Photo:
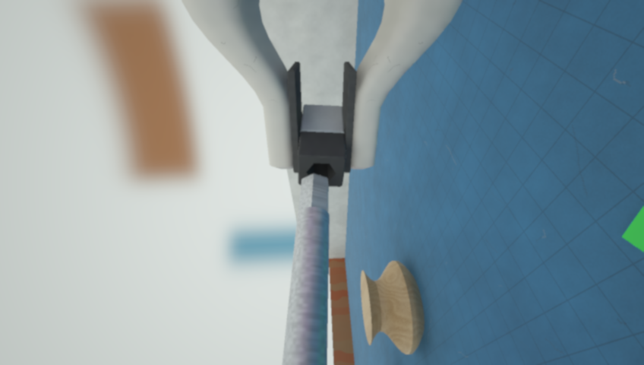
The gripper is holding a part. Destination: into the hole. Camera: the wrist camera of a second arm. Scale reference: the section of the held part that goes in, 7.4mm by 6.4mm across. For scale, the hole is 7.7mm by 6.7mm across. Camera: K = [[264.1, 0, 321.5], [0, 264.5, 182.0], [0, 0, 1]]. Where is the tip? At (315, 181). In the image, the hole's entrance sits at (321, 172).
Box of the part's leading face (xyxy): [304, 174, 326, 188]
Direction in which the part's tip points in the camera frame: [0.03, -0.78, 0.62]
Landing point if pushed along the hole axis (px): (315, 176)
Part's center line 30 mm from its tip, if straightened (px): (310, 306)
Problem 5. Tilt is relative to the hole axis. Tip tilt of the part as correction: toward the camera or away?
As correction, the tip should be tilted 4° away from the camera.
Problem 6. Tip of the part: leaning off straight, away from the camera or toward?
Toward
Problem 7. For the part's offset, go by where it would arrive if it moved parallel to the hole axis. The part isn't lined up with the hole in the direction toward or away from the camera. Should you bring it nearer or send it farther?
Nearer
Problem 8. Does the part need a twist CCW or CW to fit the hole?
It needs a 21° twist CCW.
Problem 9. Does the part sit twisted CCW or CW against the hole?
It sits twisted 21° CW.
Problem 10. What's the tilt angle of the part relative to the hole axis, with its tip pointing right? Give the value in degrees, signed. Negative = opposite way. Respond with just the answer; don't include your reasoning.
1
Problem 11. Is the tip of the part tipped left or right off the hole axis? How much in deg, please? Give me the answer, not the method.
Right, 1 degree
